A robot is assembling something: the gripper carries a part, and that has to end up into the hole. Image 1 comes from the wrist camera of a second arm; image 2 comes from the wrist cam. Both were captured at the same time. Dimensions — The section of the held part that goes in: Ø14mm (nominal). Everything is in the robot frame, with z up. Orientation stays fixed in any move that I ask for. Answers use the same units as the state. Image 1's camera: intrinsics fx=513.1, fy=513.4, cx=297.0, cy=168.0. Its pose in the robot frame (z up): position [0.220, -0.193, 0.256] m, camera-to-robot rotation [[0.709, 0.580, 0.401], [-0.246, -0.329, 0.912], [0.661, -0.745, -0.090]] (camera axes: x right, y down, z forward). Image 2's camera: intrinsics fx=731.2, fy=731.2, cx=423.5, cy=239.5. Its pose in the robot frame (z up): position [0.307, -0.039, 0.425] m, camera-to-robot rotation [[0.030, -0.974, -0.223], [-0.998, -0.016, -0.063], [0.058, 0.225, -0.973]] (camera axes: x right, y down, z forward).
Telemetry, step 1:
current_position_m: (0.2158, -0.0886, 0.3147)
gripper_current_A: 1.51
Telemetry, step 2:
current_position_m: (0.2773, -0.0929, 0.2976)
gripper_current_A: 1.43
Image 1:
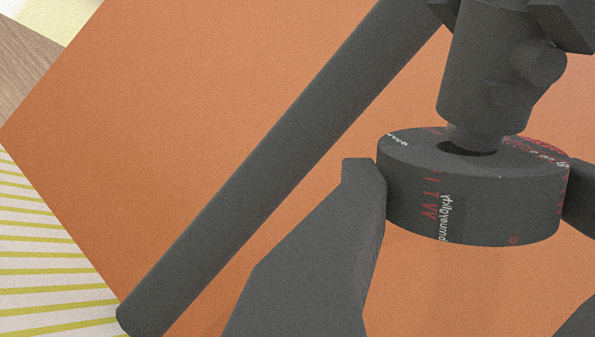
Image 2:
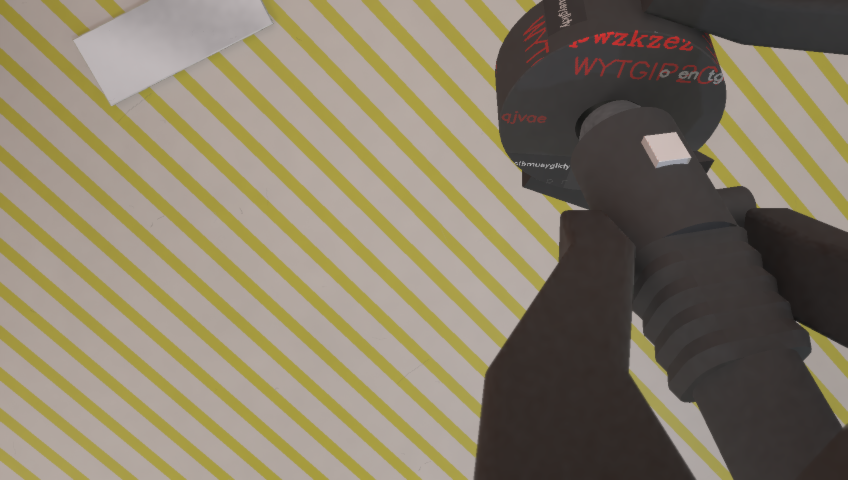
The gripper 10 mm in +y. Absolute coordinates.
(0.2773, -0.0829, 0.2976)

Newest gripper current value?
1.43 A

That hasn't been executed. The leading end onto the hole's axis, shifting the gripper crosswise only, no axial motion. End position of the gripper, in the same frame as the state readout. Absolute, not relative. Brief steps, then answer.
Now at (0.2773, -0.0929, 0.2976)
Move by (-0.0017, -0.0011, -0.0015)
x: 0.2773 - 0.0017 = 0.2756
y: -0.0929 - 0.0011 = -0.0940
z: 0.2976 - 0.0015 = 0.2961
So: (0.2756, -0.0940, 0.2961)
